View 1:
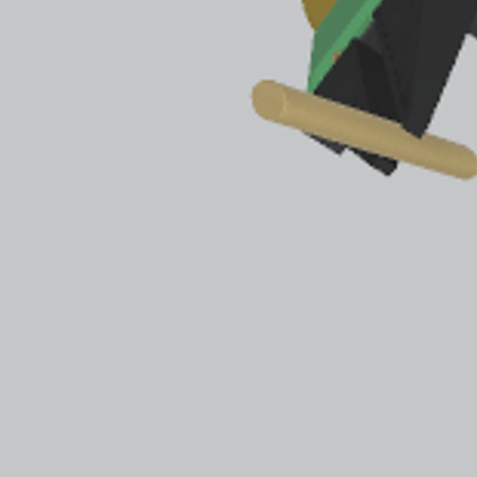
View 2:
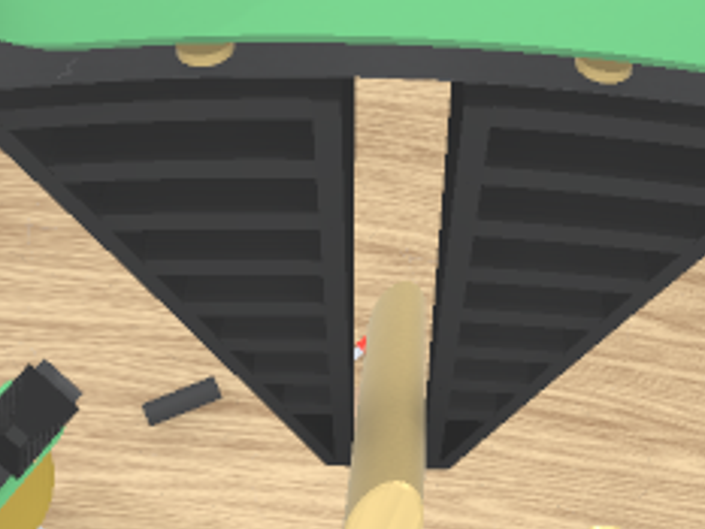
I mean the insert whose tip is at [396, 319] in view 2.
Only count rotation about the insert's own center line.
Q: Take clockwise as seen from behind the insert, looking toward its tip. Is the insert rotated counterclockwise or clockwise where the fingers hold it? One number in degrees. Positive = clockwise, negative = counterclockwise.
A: +19

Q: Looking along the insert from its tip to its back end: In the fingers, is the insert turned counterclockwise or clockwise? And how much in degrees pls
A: Counterclockwise, 19 deg

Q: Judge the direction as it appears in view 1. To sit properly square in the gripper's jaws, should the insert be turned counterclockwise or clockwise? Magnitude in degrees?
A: Clockwise, 19 deg

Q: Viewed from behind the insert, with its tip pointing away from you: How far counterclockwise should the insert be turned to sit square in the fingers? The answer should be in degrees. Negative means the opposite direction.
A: +19
